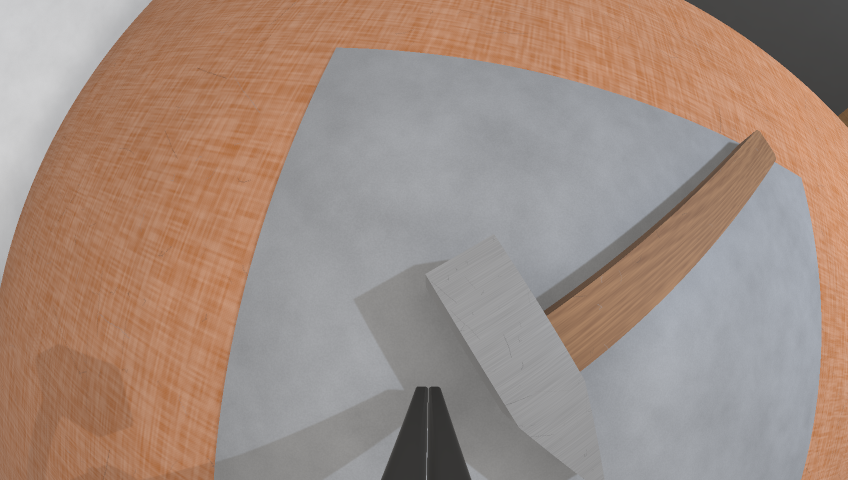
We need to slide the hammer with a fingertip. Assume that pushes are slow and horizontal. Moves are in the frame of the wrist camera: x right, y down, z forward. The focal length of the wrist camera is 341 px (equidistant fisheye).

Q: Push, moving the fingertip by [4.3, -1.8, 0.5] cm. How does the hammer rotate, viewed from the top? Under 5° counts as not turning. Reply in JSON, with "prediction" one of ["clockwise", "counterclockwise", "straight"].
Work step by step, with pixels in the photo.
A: The push goes from [428, 397] to [530, 348].
In the photo, it goes mostly right.
The center of mass is at [548, 340].
The push's line passes through the center of mass.
Pushing right, through the center of mass, slides it with almost no turn.
Answer: {"prediction": "straight"}
